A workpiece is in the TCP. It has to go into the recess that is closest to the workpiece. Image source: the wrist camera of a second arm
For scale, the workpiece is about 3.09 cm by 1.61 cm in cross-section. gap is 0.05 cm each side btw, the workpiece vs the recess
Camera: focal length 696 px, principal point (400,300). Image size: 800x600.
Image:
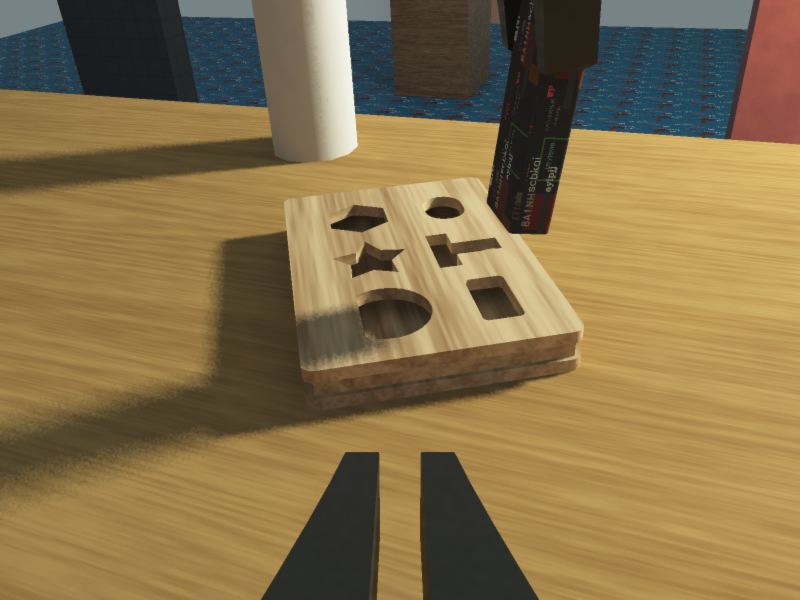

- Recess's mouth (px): (493,296)
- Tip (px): (515,217)
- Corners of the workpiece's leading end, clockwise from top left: (484,202), (522,203), (549,234), (508,234)
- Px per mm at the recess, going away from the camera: 1.3
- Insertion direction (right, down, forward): [0.05, 0.84, 0.54]
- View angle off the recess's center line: 58°
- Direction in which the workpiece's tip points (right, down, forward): [-0.10, 0.86, 0.49]
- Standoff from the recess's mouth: 34.0 mm
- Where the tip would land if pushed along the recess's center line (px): (512,291)
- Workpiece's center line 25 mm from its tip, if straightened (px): (518,156)
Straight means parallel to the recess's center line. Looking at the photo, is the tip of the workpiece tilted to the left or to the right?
To the left.
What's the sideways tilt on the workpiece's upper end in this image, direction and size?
Right, 8°
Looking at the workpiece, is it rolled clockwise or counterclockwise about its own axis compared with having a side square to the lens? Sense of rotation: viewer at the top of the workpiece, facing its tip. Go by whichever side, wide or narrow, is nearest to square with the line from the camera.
Counterclockwise
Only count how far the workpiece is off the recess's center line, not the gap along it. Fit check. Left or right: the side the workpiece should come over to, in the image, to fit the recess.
Left
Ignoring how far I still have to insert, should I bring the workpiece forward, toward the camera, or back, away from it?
I should bring it forward.
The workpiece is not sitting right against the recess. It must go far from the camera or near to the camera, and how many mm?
Near to the camera, by 4.3 mm.
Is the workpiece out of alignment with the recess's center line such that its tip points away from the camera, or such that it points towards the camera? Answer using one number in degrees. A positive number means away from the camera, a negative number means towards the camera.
-4
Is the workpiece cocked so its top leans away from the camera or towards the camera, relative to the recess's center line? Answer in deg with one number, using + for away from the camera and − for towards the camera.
+4
